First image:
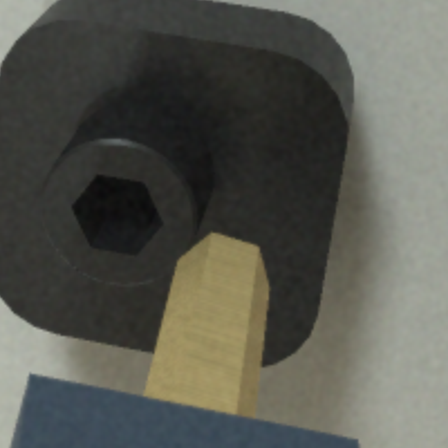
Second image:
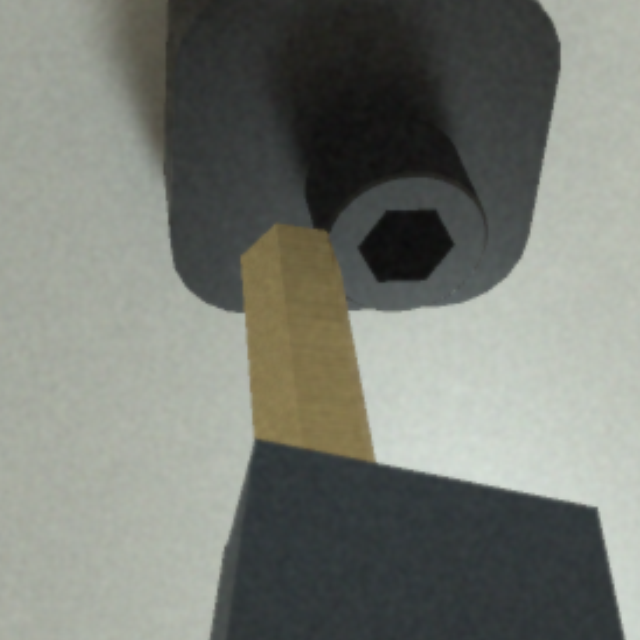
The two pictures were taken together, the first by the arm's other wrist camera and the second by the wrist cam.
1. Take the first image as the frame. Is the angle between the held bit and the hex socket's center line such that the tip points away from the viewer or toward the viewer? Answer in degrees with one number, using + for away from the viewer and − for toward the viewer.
-0.2
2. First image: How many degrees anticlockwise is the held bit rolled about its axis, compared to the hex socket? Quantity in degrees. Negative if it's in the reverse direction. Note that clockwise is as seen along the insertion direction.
-9.5
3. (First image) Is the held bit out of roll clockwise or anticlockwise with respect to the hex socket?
clockwise
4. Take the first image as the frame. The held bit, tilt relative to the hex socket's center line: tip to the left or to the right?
left
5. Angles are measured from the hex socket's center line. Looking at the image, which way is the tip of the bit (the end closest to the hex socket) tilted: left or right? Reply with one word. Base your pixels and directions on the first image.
left
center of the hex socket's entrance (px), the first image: (117, 215)
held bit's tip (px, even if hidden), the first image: (224, 271)
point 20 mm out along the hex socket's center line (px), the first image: (63, 319)
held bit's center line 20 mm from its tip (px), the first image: (201, 396)
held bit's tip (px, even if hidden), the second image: (290, 260)
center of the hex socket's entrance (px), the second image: (406, 246)
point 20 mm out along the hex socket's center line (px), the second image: (457, 390)
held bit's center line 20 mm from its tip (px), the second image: (310, 413)
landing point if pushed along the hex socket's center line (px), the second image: (284, 234)
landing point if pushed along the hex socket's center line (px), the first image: (230, 251)
